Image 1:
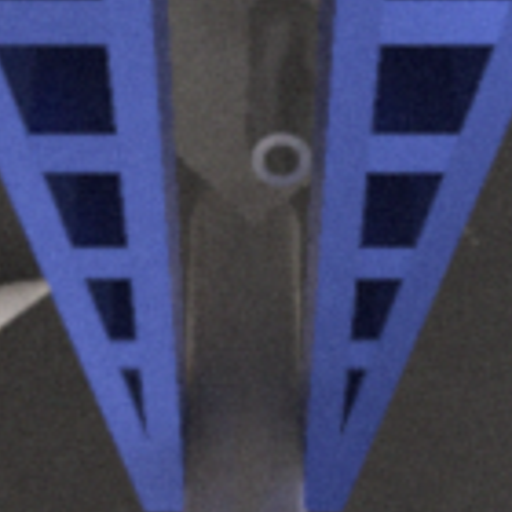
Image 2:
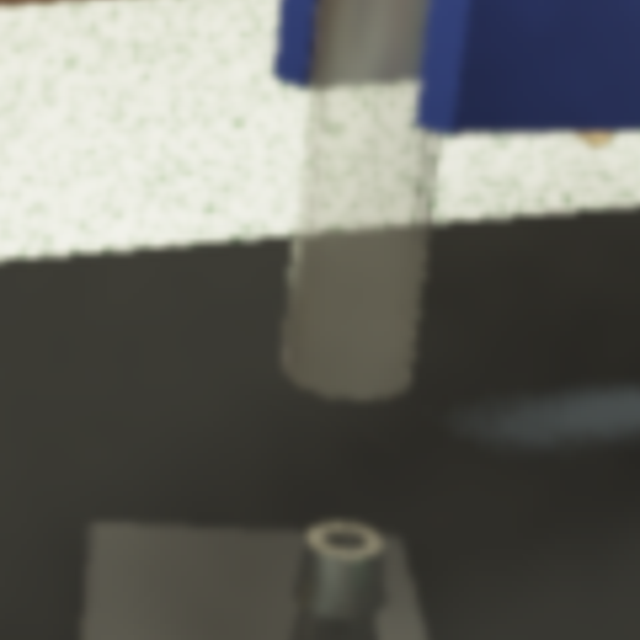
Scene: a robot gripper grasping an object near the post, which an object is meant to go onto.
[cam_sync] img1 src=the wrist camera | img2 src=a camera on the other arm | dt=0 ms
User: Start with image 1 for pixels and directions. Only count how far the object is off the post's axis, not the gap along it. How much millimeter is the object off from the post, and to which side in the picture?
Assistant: 4 mm to the left

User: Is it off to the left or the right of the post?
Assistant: left

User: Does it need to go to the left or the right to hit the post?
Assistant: right

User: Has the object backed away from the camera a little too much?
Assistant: No

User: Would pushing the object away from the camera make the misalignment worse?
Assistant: No
